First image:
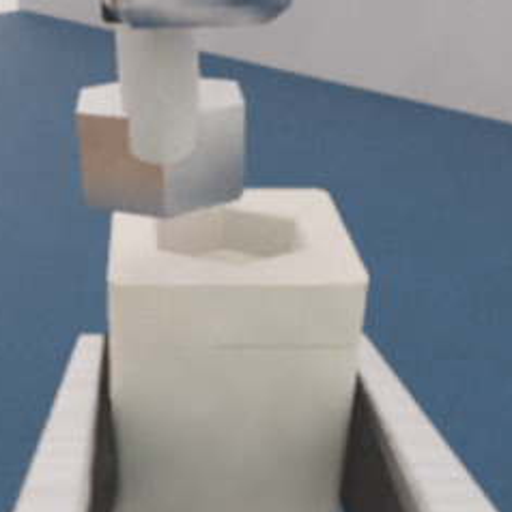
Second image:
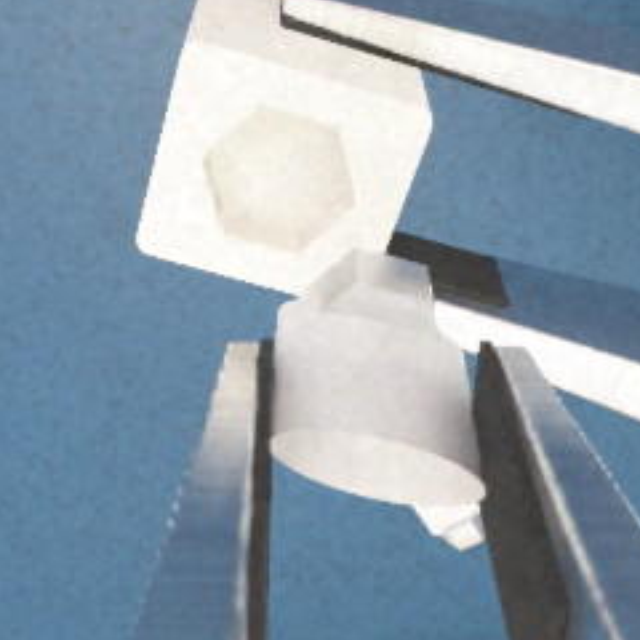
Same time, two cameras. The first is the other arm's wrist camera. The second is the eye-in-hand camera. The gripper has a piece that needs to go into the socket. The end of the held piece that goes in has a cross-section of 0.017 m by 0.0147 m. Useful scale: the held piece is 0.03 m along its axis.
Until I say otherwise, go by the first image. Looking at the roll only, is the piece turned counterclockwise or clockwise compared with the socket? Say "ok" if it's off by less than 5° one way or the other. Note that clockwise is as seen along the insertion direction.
ok
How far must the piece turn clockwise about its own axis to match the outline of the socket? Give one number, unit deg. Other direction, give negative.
0
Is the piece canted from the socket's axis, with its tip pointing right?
Yes
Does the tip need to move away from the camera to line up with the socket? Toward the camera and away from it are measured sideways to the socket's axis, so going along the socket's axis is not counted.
Yes
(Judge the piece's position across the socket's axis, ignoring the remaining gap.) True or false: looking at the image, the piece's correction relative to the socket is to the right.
True
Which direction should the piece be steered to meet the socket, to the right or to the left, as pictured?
It should be steered to the right.
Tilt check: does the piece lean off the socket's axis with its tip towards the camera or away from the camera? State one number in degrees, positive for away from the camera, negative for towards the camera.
0
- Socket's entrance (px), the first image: (228, 231)
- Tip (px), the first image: (163, 190)
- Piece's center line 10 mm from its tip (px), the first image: (158, 84)
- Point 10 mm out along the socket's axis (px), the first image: (232, 144)
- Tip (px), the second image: (370, 307)
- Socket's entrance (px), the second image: (279, 184)
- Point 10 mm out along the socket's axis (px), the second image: (277, 219)
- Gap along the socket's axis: 9.4 mm
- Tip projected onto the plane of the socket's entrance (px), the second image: (366, 271)
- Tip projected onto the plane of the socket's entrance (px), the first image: (162, 279)
